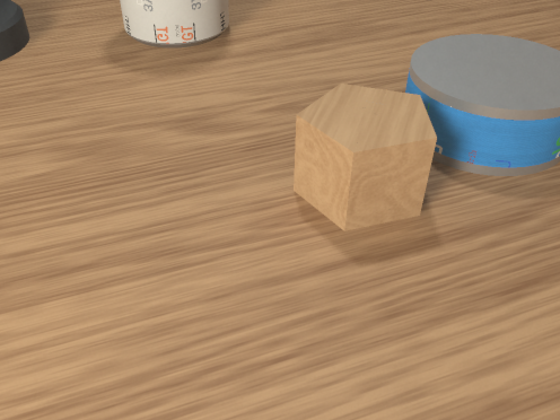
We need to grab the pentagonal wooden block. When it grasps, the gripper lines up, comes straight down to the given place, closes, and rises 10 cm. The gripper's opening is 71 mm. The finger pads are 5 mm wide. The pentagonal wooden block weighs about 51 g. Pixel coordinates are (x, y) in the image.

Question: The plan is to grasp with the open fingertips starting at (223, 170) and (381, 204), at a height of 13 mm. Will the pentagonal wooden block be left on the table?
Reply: Yes
